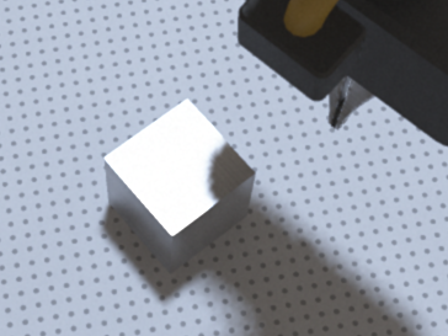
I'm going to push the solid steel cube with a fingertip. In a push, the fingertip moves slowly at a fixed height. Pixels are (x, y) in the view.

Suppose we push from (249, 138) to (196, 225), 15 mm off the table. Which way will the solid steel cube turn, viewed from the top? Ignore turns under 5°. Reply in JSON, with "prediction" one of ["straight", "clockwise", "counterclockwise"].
{"prediction": "clockwise"}
